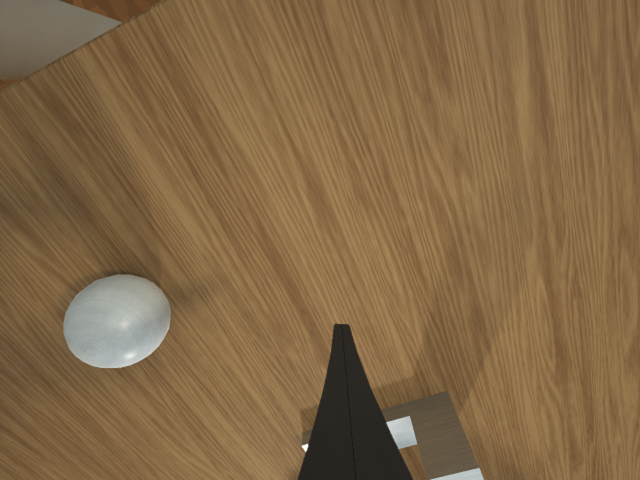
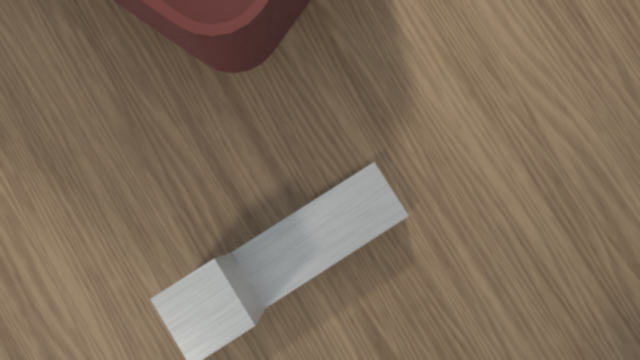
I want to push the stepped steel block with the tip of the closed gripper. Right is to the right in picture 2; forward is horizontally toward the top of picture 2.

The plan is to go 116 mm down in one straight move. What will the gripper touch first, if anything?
The table
